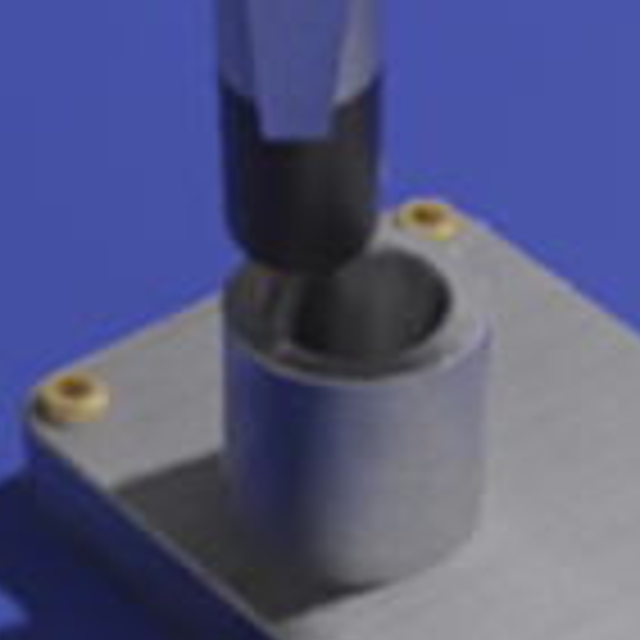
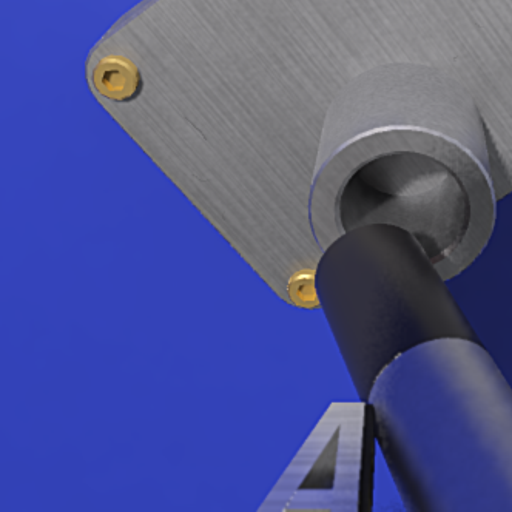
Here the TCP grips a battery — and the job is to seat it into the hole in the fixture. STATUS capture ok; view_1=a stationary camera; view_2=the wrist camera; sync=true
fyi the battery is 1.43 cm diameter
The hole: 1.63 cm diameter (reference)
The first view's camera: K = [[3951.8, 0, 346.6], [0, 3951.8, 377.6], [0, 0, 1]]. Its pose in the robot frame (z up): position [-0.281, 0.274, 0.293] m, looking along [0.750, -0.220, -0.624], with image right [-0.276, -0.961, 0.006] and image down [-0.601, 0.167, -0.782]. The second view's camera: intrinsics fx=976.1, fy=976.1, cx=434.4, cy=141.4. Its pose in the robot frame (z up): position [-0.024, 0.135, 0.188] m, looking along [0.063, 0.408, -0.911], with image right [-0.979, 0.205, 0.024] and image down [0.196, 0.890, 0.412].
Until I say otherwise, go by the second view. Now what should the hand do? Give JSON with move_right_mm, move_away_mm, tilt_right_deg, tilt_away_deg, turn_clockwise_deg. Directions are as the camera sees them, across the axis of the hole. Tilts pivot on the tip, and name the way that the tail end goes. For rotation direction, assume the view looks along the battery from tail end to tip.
{"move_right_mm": 3.8, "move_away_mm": -4.8, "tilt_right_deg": -18, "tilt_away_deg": -1, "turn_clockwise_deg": 0}
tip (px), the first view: (302, 212)
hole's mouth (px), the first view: (356, 299)
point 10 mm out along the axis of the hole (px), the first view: (357, 209)
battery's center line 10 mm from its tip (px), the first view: (301, 145)
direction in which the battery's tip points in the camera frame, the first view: [0.00, 0.55, 0.84]
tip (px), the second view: (369, 272)
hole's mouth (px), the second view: (402, 212)
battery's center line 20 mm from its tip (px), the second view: (420, 370)
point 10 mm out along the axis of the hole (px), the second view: (401, 252)
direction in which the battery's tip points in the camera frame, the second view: [-0.33, -0.42, 0.85]
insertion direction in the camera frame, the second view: [-0.02, -0.41, 0.91]
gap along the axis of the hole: 7 mm
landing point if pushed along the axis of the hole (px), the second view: (371, 244)
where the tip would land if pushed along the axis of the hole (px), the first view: (302, 273)
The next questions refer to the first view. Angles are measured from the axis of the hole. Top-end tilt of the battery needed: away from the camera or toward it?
The top end needs tilting 18.0° away from the camera.
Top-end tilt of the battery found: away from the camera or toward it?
The top end is tilted 18.0° toward the camera.
